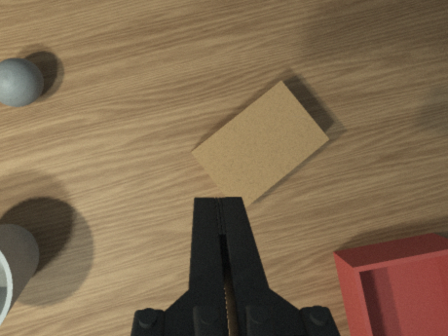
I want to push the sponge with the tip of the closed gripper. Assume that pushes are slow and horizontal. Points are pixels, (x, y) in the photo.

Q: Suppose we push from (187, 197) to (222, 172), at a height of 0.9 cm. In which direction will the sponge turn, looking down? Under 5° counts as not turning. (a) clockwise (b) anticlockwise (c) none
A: c

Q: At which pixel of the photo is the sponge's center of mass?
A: (257, 145)
